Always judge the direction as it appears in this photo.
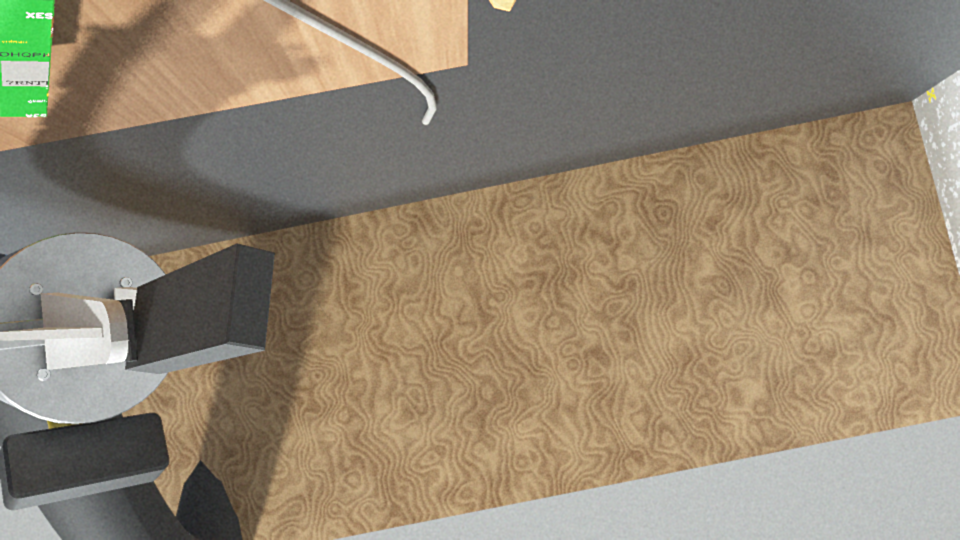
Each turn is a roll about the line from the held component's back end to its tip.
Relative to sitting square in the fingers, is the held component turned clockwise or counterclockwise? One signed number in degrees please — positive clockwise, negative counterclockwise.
15

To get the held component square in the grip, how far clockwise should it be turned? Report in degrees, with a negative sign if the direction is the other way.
-15

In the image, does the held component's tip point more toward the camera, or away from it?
toward
